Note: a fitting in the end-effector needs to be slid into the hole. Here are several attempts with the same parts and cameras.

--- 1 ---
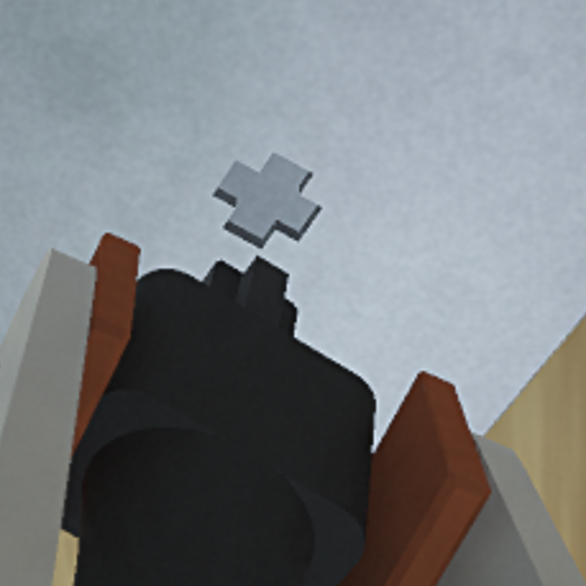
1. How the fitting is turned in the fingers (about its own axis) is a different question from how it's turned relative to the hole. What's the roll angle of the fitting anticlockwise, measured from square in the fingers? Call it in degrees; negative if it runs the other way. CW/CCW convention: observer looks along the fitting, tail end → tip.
-6.3
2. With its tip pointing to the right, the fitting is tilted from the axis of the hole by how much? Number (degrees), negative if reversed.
3.8
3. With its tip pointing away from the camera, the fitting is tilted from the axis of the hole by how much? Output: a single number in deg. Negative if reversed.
-0.4
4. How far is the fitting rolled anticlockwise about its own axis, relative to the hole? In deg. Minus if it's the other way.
-1.2
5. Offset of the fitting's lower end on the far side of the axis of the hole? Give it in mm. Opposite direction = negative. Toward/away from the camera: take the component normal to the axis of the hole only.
2
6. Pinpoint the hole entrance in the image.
(267, 201)
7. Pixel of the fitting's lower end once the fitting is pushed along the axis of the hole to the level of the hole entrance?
(256, 217)
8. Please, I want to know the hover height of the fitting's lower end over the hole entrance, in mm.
12

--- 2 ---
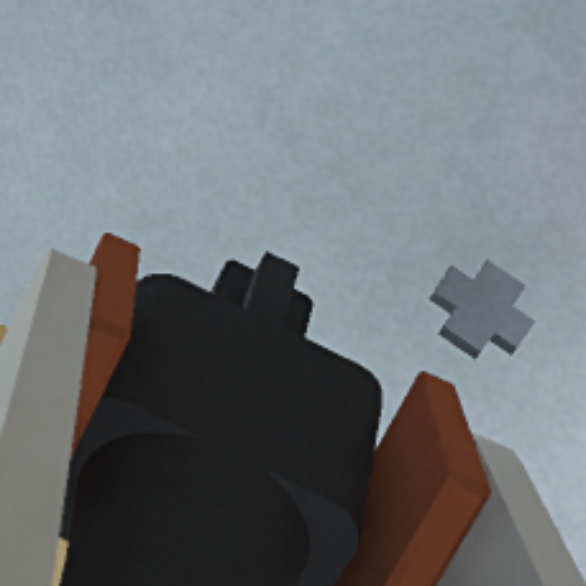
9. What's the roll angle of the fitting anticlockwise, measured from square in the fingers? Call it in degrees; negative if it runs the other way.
1.0
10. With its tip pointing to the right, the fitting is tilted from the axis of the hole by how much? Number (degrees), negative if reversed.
-13.8
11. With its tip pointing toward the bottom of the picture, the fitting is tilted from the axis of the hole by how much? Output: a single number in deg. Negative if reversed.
-10.3
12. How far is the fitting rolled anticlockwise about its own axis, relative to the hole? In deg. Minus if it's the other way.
0.8
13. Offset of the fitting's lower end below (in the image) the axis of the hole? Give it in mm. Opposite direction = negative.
-6
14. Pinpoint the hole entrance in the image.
(481, 310)
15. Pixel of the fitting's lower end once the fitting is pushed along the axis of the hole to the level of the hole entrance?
(352, 218)
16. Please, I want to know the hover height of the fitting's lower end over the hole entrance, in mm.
18

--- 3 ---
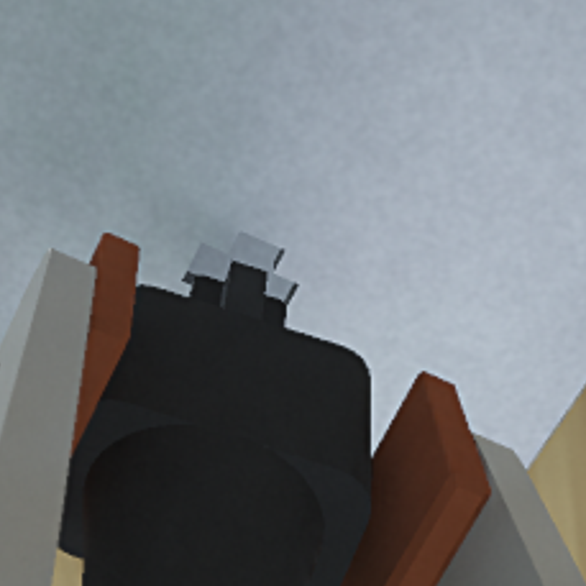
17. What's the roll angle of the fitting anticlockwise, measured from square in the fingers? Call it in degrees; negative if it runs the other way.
8.0
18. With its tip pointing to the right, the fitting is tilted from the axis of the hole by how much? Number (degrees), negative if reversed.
1.3
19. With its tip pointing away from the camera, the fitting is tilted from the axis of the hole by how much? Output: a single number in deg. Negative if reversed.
1.9
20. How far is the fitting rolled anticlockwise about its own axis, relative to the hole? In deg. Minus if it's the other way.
7.5
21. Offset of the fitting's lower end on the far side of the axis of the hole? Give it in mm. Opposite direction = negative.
0
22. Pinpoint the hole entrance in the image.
(240, 282)
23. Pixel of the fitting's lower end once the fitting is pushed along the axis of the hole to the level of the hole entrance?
(238, 286)
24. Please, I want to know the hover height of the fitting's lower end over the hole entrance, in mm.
2

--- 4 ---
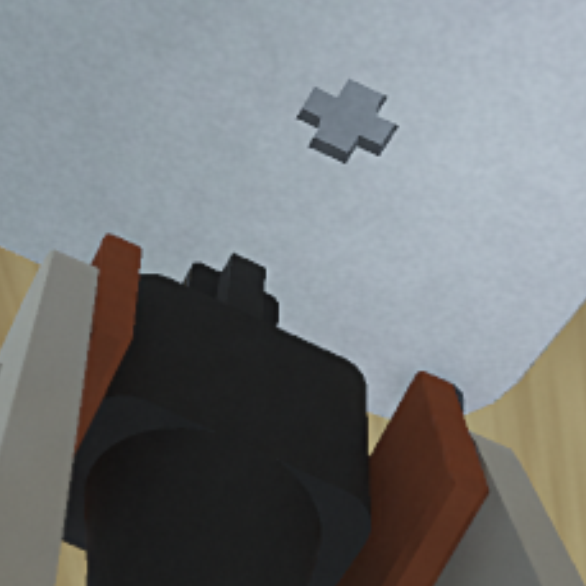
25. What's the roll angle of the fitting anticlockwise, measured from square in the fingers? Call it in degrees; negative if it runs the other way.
-1.1
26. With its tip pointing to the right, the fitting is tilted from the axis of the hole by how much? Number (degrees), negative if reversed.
-4.5
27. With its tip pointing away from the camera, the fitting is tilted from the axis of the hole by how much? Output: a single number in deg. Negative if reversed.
10.6
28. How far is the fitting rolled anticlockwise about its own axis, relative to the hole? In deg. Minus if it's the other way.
-1.1
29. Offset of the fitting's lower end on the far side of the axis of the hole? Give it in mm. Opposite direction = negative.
0
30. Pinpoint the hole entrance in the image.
(347, 122)
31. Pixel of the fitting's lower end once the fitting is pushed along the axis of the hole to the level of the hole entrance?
(278, 102)
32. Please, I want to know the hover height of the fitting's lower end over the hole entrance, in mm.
25

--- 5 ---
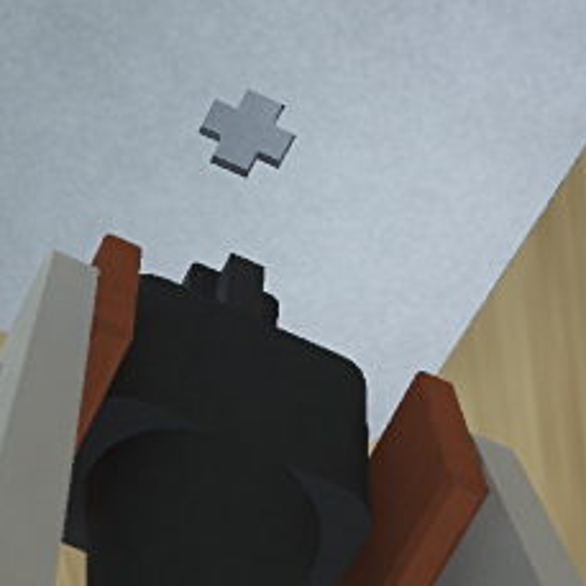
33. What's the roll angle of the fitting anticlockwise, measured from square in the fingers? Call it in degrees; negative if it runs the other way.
0.0
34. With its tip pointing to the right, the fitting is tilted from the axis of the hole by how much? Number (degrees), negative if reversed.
0.0
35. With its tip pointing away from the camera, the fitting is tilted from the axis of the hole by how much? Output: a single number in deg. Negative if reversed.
0.0
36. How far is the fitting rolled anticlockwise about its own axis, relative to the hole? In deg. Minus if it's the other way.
0.0
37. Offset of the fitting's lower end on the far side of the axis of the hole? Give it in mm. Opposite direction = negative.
0
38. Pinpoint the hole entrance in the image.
(247, 134)
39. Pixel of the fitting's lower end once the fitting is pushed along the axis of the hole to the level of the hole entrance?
(247, 134)
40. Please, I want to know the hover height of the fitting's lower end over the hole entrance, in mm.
28

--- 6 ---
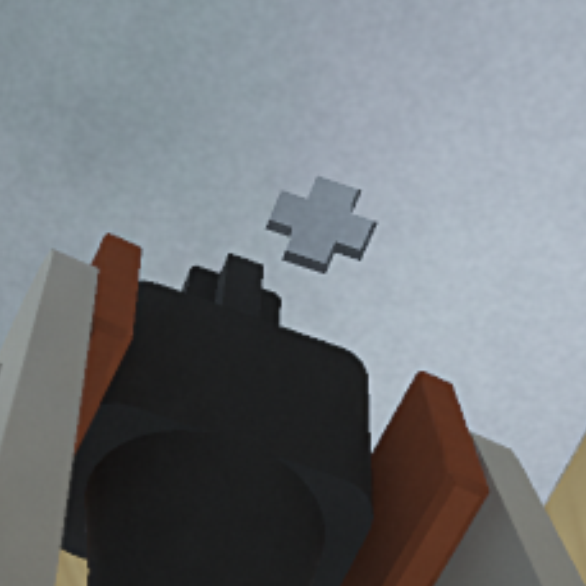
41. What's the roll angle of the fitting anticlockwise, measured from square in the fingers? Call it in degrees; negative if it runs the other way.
5.1
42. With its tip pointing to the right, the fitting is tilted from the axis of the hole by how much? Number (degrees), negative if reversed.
0.0
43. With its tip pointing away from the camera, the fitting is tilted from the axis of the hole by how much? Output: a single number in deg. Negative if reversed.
0.0
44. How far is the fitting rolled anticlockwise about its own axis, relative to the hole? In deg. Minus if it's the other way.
-0.8
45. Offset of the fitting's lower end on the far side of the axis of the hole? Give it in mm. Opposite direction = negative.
1
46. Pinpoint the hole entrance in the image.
(321, 225)
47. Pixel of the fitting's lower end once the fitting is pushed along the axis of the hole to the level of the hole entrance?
(237, 228)
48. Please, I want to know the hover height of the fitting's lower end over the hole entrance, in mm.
10
